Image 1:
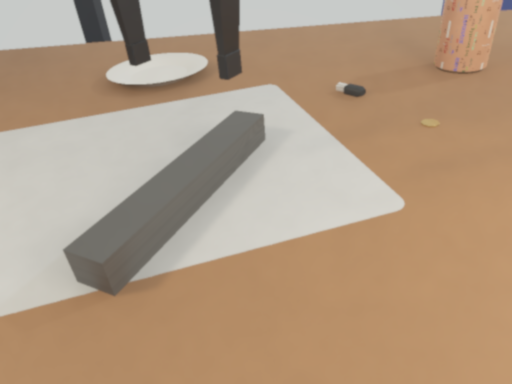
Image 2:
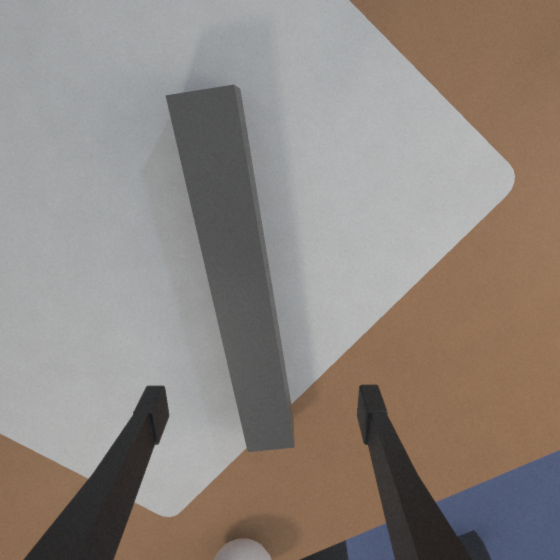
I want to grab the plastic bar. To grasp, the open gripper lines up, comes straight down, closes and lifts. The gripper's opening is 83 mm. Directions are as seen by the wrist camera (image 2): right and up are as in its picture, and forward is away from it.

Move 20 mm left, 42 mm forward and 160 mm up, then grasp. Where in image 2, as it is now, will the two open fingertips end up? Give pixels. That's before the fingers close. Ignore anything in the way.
(153, 83) and (305, 81)

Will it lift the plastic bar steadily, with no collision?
No

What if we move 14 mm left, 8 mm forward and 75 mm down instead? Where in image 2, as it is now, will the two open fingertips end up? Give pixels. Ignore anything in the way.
(142, 558) and (322, 558)

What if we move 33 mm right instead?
(242, 400) and (432, 400)

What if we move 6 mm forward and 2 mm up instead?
(171, 392) and (354, 392)

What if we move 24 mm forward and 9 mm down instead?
(181, 403) and (348, 403)

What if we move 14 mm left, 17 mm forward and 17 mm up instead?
(149, 355) and (321, 354)

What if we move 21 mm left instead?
(119, 401) and (309, 400)

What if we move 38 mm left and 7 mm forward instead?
(89, 396) and (271, 395)

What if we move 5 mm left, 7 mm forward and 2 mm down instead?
(161, 400) and (343, 400)
